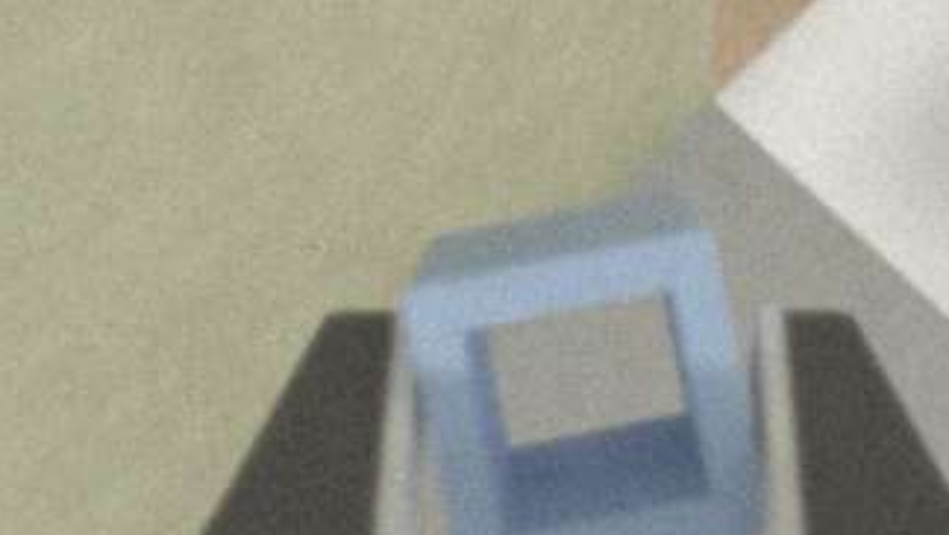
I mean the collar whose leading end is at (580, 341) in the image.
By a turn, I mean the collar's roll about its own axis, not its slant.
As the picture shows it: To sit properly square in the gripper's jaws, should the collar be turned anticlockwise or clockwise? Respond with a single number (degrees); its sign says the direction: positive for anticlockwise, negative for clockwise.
-11
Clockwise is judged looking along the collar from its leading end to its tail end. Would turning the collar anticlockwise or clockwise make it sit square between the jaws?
Anticlockwise
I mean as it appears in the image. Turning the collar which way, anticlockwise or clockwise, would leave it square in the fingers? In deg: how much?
Clockwise, 11°
